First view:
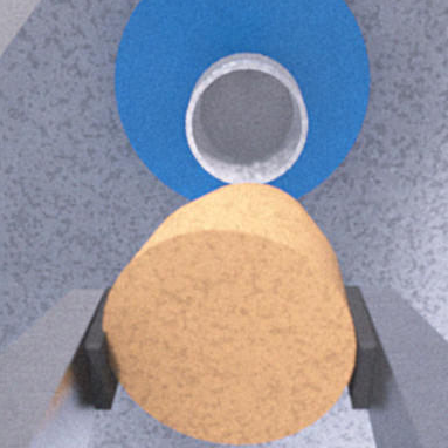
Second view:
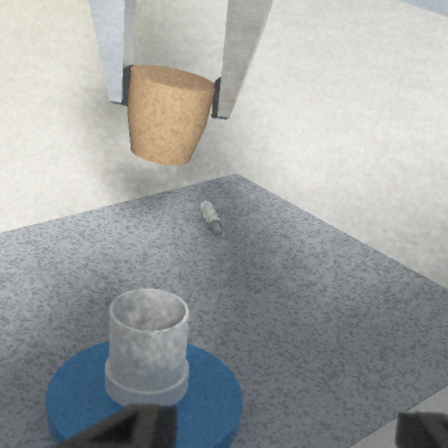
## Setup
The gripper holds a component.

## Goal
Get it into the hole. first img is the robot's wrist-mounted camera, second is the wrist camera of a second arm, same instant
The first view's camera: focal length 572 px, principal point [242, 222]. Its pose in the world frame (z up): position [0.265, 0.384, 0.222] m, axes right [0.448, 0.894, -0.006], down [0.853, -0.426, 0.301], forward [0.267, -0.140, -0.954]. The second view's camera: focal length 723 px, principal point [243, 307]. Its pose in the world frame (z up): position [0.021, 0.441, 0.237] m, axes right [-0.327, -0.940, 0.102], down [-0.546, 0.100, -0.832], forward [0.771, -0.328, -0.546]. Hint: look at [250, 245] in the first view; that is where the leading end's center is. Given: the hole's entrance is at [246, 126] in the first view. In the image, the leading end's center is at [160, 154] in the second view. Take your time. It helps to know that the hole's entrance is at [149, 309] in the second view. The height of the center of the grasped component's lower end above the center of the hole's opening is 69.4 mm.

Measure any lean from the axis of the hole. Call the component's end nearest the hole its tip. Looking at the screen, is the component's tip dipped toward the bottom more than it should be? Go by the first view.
No
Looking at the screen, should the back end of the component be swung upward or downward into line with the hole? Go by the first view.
upward
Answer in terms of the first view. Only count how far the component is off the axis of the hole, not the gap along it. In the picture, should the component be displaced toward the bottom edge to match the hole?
No
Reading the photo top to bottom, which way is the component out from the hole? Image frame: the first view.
Toward the bottom
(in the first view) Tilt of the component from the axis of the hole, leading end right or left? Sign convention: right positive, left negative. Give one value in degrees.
6
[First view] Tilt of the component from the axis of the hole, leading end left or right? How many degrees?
6 degrees right
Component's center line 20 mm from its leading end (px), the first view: [237, 300]
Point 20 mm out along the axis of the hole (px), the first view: [246, 137]
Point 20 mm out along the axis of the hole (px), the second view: [150, 271]
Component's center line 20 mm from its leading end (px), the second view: [168, 106]
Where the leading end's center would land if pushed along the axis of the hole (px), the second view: [154, 295]
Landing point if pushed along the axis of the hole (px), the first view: [248, 167]
